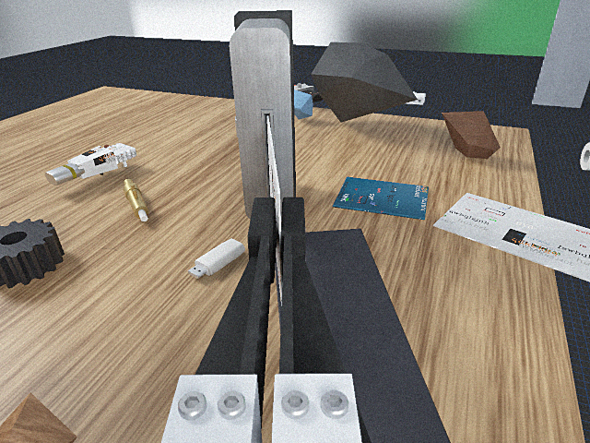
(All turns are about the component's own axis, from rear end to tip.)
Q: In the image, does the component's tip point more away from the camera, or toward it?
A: Away
